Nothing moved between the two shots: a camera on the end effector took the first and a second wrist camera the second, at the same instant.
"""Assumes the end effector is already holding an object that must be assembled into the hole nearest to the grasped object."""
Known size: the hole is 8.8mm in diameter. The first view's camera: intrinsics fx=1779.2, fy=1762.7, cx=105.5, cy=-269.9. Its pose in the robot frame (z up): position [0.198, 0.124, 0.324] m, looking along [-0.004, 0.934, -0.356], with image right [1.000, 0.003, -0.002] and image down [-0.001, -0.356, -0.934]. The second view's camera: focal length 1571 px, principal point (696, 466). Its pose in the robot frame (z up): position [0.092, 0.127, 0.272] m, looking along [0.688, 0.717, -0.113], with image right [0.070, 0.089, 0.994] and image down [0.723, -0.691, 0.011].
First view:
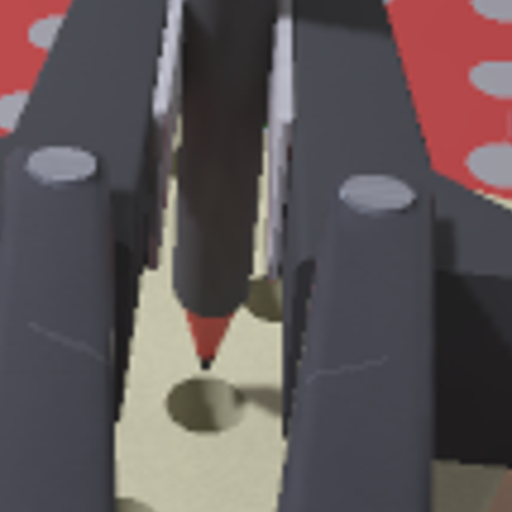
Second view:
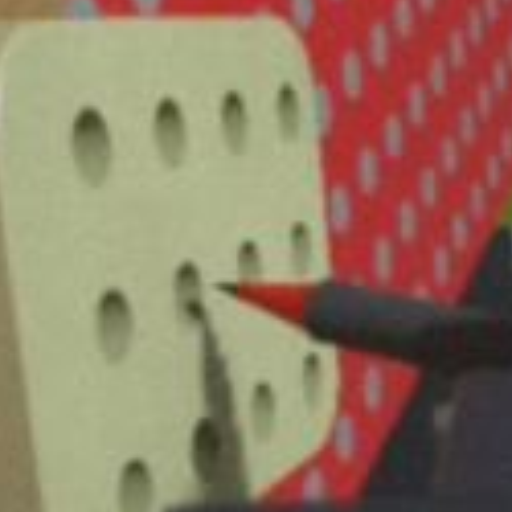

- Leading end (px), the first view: (205, 368)
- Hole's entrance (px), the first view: (205, 404)
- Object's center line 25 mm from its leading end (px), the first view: (215, 232)
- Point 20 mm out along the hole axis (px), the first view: (209, 252)
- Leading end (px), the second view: (216, 285)
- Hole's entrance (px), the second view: (188, 296)
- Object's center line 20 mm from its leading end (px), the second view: (349, 316)
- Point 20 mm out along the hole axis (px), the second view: (342, 296)
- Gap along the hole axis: 3 mm
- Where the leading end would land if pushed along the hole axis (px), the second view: (194, 285)
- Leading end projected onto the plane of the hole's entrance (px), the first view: (204, 389)

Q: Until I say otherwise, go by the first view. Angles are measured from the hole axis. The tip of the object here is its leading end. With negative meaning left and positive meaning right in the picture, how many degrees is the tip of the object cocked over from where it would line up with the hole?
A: -2°

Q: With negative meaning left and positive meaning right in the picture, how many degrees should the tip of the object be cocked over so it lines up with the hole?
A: 2°

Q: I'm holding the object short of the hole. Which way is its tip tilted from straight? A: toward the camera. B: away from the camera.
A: B

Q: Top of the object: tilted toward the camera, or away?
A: Toward

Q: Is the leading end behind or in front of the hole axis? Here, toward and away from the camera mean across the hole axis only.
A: Behind
